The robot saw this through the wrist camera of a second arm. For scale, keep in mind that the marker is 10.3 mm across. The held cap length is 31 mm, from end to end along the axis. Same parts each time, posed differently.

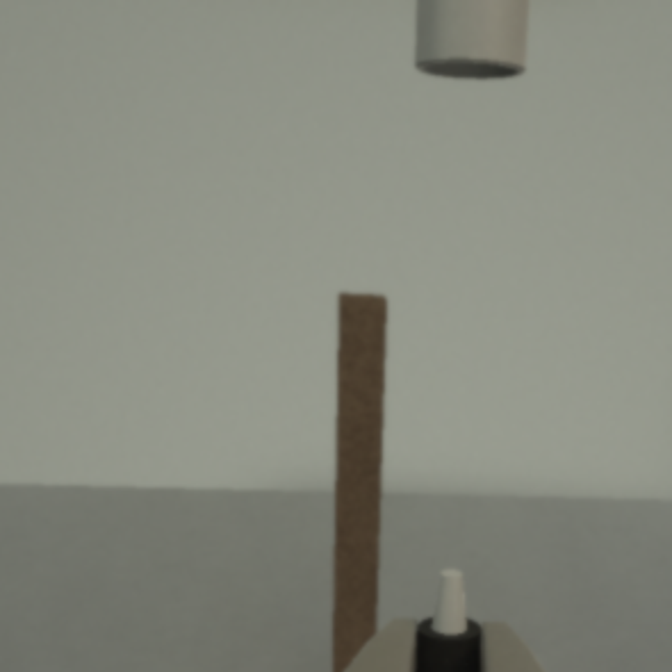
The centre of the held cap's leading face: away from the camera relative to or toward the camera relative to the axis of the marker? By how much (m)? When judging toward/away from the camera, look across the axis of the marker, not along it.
toward, 0.0021 m
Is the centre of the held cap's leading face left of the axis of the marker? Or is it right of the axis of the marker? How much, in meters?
left, 0.0001 m
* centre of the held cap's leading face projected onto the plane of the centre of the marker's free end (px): [450, 578]

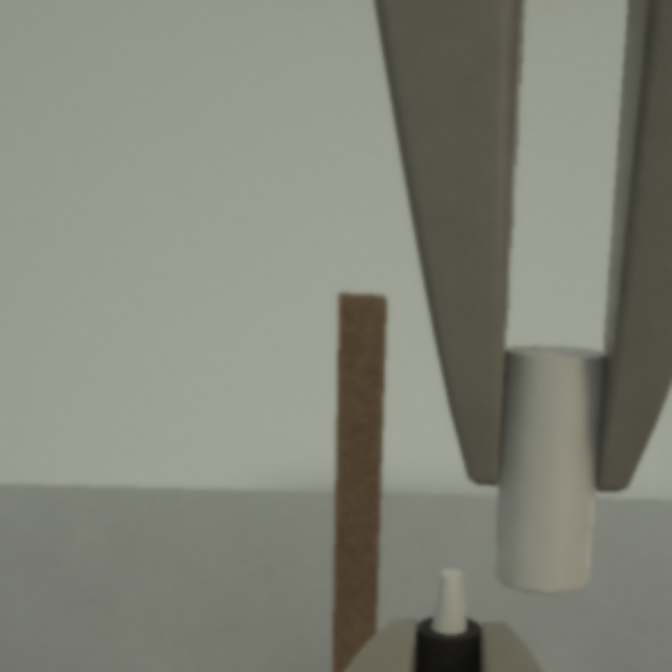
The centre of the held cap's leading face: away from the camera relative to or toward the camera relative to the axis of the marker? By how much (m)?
toward, 0.0005 m
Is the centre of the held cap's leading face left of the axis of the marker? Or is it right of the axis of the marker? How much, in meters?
right, 0.0126 m
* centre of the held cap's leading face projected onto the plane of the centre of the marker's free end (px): [540, 579]

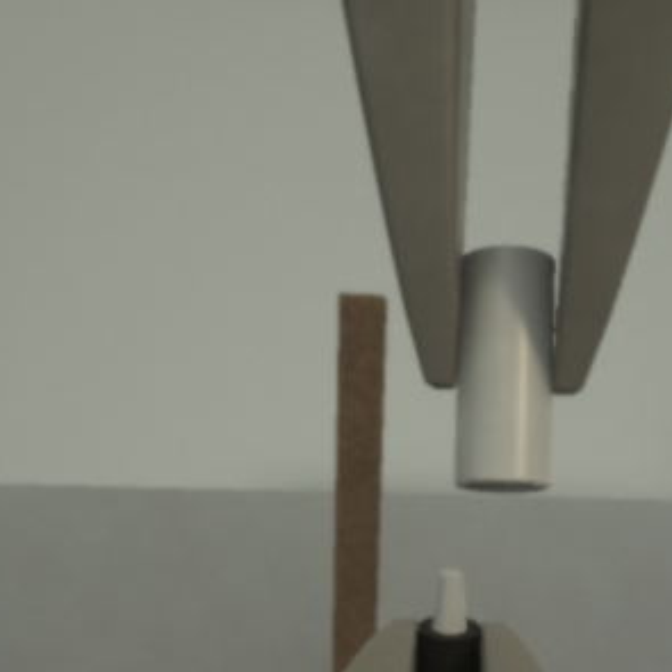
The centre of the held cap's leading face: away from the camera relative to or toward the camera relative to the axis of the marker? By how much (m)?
toward, 0.0007 m
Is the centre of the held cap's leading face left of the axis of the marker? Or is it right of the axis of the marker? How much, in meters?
right, 0.0065 m
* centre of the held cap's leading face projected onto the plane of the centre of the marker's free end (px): [497, 577]

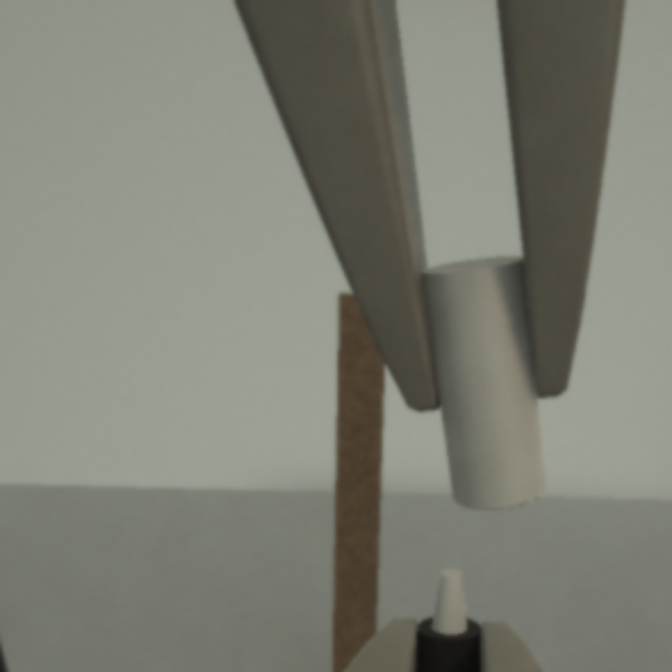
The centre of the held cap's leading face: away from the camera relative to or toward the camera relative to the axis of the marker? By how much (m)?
away, 0.0027 m
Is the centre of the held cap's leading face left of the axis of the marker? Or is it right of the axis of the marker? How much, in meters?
right, 0.0063 m
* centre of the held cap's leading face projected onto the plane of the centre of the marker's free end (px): [495, 569]

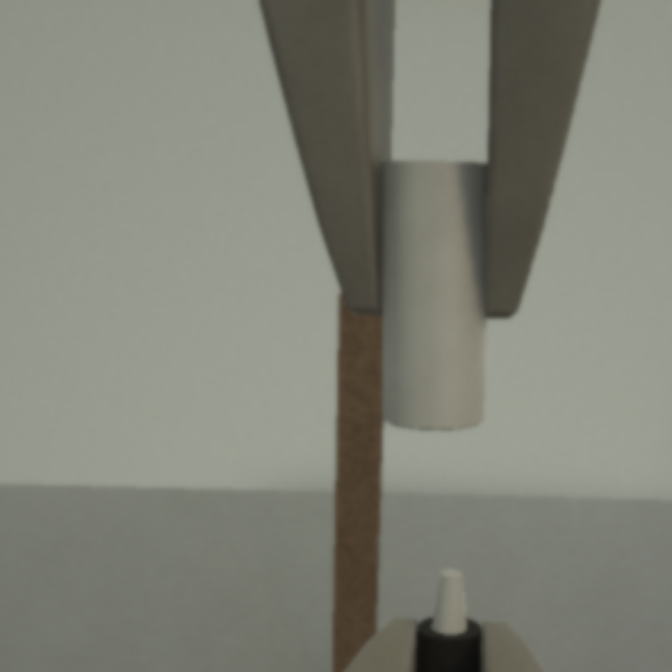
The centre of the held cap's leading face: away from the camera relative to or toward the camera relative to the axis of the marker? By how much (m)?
toward, 0.0036 m
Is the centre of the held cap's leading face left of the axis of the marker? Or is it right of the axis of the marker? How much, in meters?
left, 0.0032 m
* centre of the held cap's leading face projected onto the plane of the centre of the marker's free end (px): [428, 581]

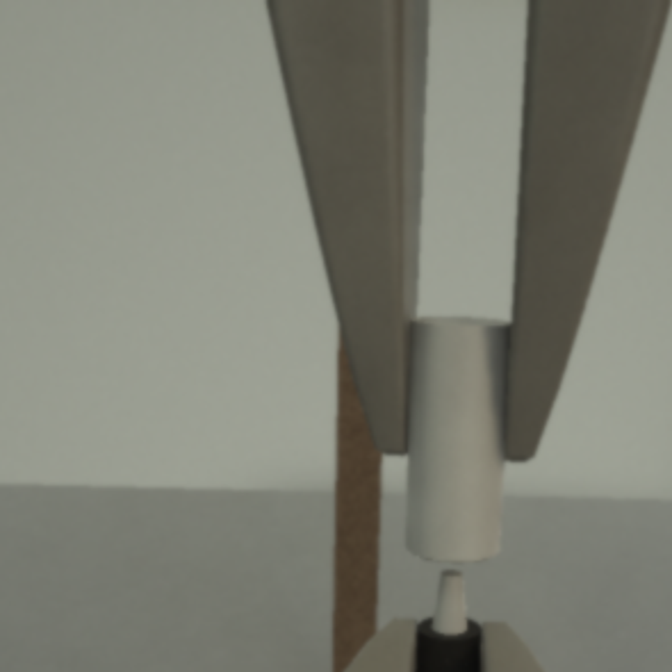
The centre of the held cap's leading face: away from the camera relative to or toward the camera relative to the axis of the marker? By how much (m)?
0.0000 m
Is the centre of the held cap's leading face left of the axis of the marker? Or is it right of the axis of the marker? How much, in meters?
0.0000 m
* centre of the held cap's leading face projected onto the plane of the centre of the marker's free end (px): [451, 573]

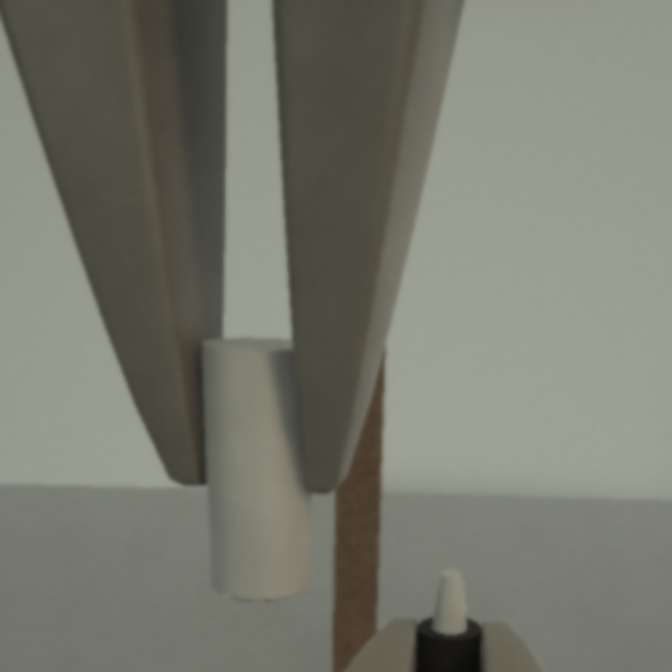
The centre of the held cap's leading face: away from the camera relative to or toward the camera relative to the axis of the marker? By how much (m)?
toward, 0.0069 m
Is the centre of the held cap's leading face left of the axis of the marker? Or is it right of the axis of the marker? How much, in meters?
left, 0.0260 m
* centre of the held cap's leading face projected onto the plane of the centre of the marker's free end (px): [262, 589]
